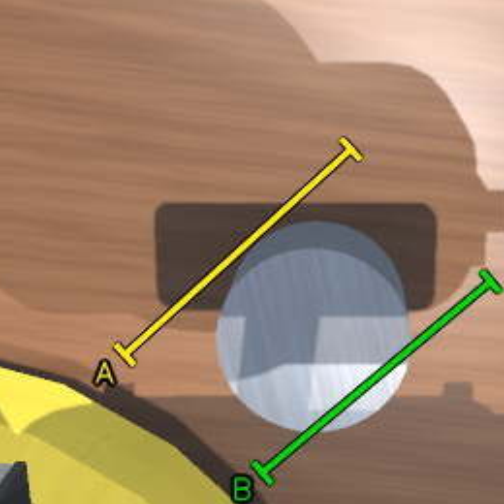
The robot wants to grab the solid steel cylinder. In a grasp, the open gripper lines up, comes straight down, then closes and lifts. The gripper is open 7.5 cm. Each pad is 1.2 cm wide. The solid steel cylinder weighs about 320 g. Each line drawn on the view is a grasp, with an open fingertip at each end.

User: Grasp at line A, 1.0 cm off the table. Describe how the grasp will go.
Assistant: A finger catches its edge, and pushes it aside.
